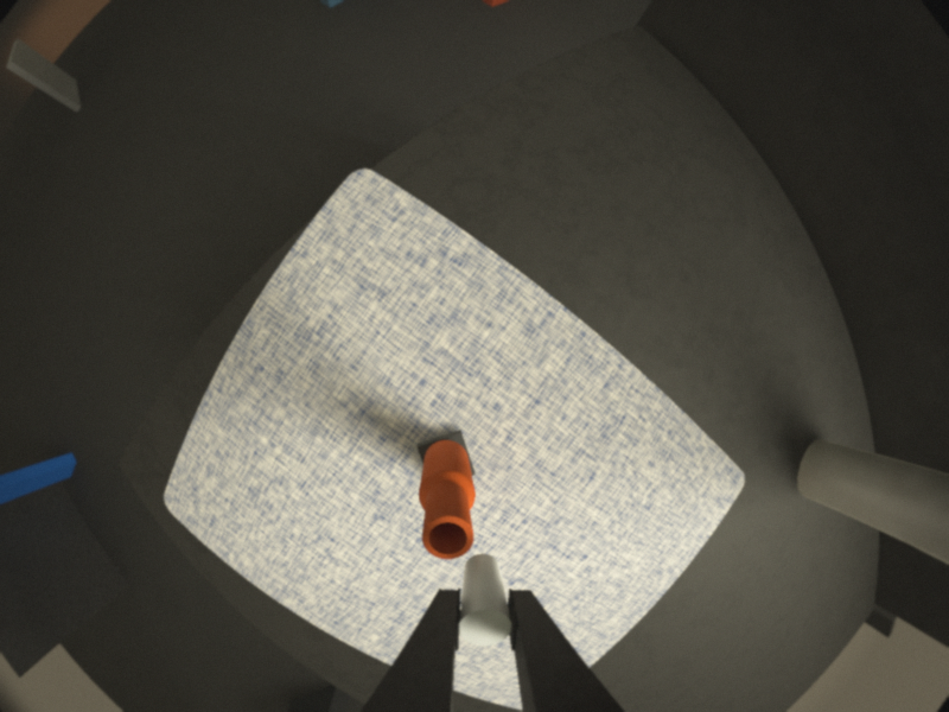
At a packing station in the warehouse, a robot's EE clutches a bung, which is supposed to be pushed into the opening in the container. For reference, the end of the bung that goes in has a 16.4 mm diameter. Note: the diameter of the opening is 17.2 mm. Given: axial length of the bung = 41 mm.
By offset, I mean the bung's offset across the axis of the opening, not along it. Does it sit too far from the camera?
Yes.
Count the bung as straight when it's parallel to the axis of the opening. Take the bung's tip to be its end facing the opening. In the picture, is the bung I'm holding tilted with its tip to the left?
No
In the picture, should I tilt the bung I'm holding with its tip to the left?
Yes
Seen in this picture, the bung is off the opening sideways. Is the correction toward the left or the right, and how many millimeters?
Toward the left, 13.4 mm
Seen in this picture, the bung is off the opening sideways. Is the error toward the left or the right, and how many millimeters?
Toward the right, 13.4 mm
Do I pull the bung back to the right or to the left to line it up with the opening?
left
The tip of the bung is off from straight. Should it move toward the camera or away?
toward
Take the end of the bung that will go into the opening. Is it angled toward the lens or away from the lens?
Away from the lens
